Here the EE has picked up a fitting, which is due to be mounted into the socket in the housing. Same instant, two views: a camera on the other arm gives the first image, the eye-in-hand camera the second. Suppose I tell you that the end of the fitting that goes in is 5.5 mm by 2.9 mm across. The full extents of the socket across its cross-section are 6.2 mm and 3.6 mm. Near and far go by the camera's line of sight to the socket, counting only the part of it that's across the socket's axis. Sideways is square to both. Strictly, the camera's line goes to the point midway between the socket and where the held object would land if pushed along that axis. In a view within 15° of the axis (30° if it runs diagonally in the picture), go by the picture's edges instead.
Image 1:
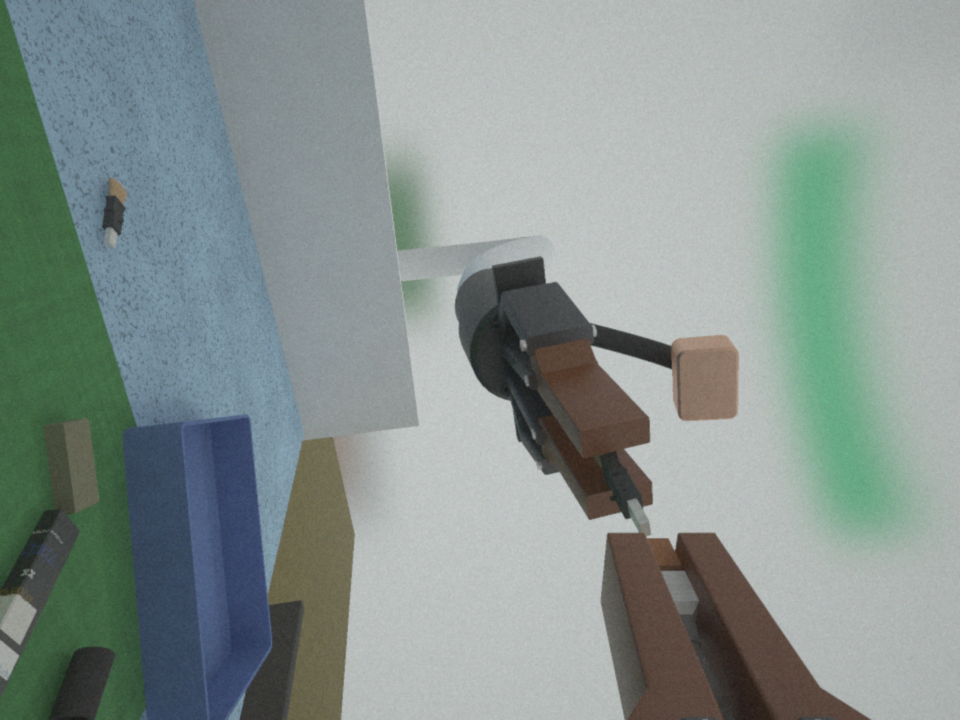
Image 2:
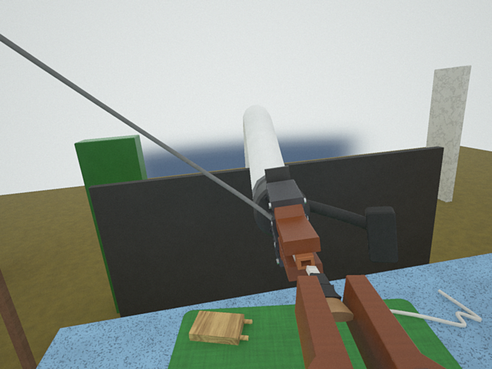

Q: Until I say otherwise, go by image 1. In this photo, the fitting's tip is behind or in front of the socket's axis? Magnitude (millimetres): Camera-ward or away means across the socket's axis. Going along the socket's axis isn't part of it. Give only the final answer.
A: in front, 1 mm
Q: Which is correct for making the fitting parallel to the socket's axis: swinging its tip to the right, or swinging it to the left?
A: left
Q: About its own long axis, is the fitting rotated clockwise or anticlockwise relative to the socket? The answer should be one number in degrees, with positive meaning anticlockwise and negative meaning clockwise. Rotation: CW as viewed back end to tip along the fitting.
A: -15
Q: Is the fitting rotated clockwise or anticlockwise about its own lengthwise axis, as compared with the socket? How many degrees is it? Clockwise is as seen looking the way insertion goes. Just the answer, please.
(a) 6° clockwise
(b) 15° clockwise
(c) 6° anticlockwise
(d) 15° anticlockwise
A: b
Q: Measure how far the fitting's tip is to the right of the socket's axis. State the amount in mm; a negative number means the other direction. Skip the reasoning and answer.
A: +1
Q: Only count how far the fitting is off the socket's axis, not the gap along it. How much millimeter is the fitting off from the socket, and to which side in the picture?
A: 1 mm to the right
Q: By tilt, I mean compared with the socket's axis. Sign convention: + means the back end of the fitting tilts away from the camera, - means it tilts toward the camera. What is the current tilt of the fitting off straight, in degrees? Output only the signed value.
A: -8
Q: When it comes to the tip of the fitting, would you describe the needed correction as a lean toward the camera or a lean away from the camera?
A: Toward
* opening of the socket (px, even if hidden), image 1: [650, 553]
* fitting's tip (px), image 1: [645, 529]
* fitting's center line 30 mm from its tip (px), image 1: [609, 464]
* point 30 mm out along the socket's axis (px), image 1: [623, 488]
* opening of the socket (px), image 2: [306, 263]
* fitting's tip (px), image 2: [310, 268]
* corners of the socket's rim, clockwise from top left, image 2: [300, 261], [310, 259], [311, 265], [301, 266]
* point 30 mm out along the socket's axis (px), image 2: [318, 289]
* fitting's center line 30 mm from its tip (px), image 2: [330, 302]
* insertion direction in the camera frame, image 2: [0.00, -0.17, 0.99]
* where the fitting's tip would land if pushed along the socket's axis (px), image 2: [307, 261]
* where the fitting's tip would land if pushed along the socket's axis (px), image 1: [654, 550]
